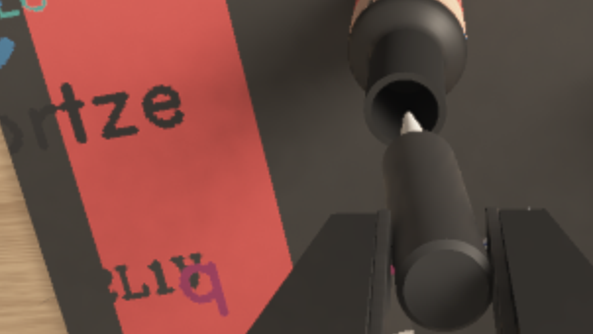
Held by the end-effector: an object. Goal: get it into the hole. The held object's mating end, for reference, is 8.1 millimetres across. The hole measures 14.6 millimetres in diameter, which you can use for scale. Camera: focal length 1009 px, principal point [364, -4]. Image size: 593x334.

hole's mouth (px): [405, 111]
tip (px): [408, 116]
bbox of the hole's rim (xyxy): [371, 79, 439, 142]
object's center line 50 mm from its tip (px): [428, 209]
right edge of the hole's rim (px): [439, 112]
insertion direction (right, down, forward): [0.05, -0.28, 0.96]
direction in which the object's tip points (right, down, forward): [-0.02, -0.18, 0.98]
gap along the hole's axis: 6.0 mm
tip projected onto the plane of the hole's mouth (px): [408, 105]
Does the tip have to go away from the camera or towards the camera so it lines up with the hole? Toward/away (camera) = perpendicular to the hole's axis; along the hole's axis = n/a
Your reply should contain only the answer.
away
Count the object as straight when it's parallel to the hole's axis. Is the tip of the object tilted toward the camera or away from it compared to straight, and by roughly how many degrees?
Away from the camera, 6°
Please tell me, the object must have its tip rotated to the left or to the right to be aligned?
To the right.
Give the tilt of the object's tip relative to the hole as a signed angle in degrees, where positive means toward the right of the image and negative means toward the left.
-4°
